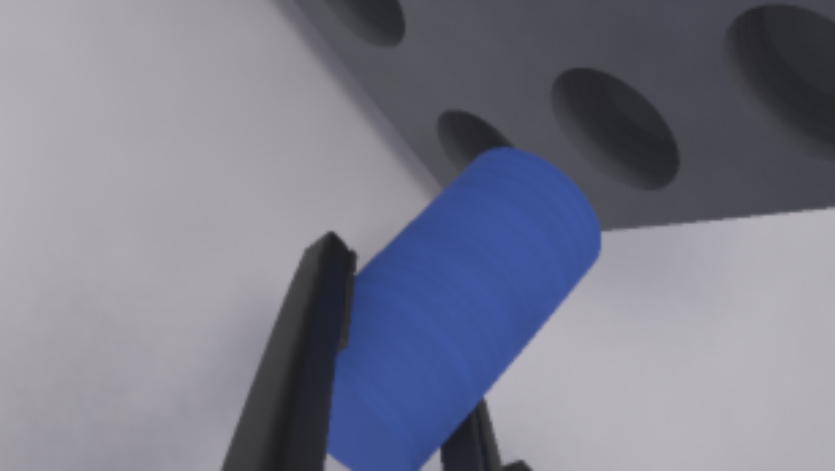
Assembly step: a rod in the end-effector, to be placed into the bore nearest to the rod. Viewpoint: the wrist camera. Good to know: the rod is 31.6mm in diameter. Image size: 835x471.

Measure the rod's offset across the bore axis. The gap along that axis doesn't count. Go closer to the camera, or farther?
Farther.
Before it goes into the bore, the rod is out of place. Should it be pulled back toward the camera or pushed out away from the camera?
Pushed out
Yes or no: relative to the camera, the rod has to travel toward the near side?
No
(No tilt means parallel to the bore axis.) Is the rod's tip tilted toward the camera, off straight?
No.
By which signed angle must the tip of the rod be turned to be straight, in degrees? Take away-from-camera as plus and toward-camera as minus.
-10°
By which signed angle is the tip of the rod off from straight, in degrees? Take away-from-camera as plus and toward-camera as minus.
+10°
